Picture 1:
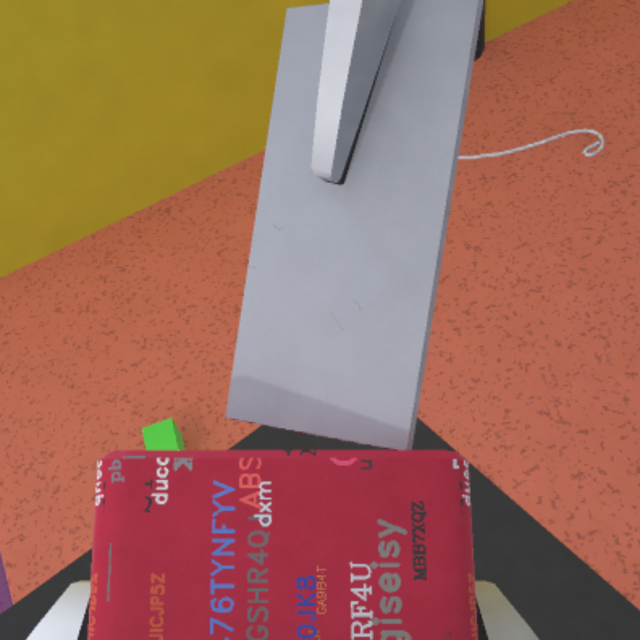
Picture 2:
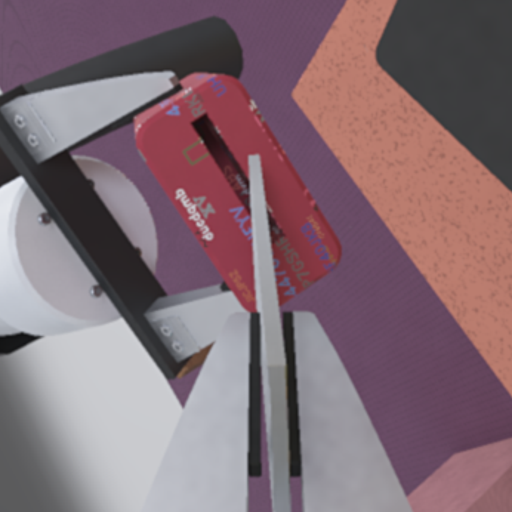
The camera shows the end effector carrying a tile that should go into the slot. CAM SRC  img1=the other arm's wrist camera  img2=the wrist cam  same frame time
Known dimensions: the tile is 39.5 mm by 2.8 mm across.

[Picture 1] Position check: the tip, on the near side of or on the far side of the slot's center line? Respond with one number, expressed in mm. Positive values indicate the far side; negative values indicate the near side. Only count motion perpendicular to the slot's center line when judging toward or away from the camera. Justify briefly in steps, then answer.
Picture 1: tip at (313, 434), slot at (256, 463)
Picture 2: tip at (257, 221), slot at (238, 180)
Let g be the gap along the axis, d the offset away from picture 1's camera, and s the offset to the right in picture 1
s ≈ 11.1 mm
In picture 1 it looks 5.8 mm out along the axis: 0.99 g - 0.14 d + 0.01 s = 5.8
In picture 2 it looks -4.1 mm across the axis (right is positive): 0.98 d - 0.19 s = -4.1
Solving: g = 5.5 mm, d = -2.0 mm
Final answer: -2.0

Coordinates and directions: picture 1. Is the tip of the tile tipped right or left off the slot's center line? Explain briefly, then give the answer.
Tip at (313, 434)
50 mm back along its center line: (352, 178)
If it were straight, that would be at (310, 199)
The difference has a component of 37.9 px right
At about 4.98 px/mm, that's 37.9 / 4.98 = 7.6 mm
Its rear end leans asin(7.6 / 50) = 9° that way, so its tip points left
Final answer: left

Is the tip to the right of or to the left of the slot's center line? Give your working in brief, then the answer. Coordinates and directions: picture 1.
Tip at (313, 434), slot at (256, 463)
Gap along the axis ≈ 5.5 mm
Pushed straight in, it lands at (313, 462)
Its miss has a component of 56.9 px right
Scale that way ≈ 5.14 px/mm
Offset = 56.9 / 5.14 = 11.1 mm
Final answer: right

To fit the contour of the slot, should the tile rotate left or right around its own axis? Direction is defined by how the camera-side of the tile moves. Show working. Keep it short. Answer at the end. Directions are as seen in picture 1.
Across its tip, its midline runs from (228, 418) to (408, 452)
Matched to the slot, that would run from (213, 418) to (413, 449)
So it's rolled about 28° left
Final answer: right

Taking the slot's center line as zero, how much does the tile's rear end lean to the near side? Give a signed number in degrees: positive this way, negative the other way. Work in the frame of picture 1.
15

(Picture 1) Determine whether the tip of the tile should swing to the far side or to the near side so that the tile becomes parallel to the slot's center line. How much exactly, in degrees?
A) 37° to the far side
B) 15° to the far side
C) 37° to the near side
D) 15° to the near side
D

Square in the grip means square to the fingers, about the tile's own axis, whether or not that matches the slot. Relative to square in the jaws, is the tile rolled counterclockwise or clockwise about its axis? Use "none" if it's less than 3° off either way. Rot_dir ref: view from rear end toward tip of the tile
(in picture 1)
none

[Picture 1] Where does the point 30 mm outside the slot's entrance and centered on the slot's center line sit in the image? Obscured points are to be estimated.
(257, 318)

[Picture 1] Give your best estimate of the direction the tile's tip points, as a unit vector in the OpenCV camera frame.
[-0.15, 0.99, 0.04]

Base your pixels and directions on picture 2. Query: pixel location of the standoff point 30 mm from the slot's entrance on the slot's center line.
(258, 201)

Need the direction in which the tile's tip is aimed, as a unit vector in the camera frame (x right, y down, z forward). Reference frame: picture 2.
[-0.04, -0.37, 0.93]

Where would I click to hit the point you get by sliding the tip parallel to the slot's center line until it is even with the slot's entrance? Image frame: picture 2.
(253, 216)

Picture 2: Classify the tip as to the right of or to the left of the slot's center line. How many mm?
right, 4.2 mm

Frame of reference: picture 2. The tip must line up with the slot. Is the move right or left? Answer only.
left

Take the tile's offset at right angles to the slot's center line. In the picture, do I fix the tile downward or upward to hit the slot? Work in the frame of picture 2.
Fix it upward in the picture.

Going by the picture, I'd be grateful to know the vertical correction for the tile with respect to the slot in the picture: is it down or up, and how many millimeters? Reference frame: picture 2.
Up, 10.4 mm
